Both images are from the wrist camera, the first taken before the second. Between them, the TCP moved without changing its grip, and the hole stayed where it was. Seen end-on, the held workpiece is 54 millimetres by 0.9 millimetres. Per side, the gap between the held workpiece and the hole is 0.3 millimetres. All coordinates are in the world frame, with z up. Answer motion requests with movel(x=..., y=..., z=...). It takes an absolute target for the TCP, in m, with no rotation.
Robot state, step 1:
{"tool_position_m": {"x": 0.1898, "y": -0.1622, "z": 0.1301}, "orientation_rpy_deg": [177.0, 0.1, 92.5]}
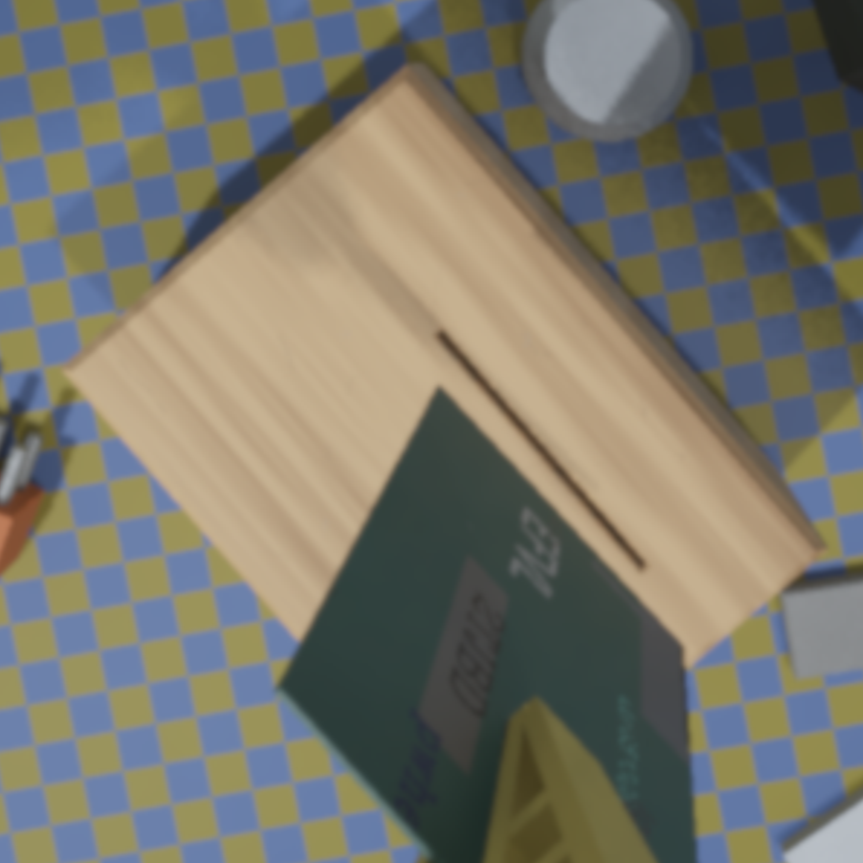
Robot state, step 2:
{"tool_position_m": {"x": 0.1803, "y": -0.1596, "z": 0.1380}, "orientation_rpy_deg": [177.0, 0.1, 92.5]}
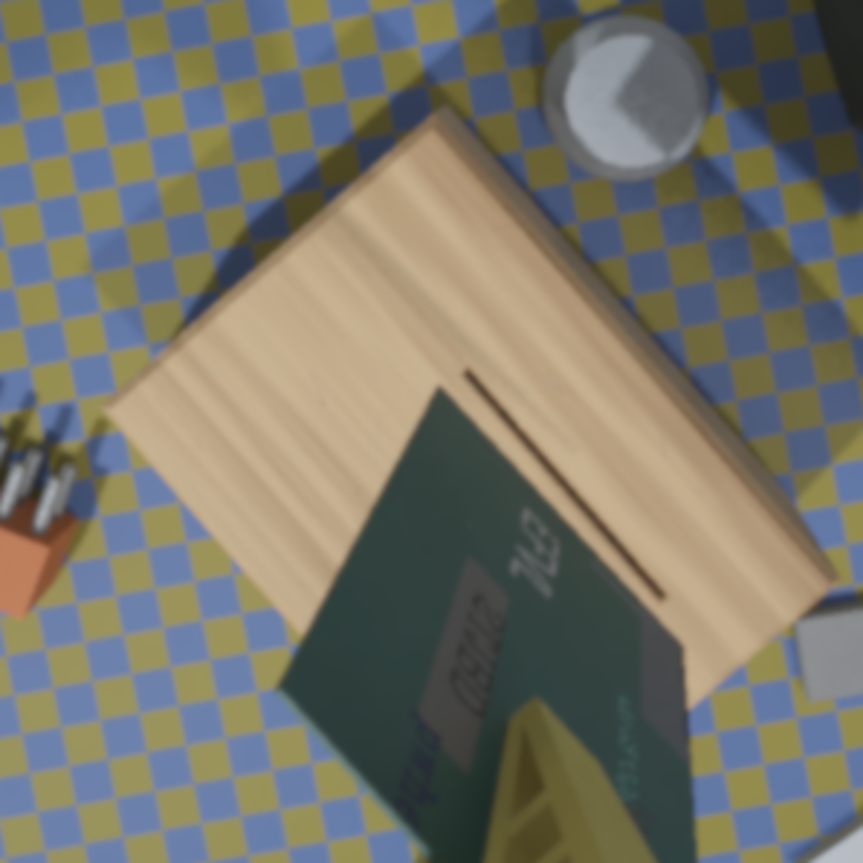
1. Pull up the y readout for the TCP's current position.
-0.1596
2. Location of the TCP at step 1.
{"x": 0.1898, "y": -0.1622, "z": 0.1301}
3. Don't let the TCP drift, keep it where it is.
movel(x=0.1803, y=-0.1596, z=0.1380)
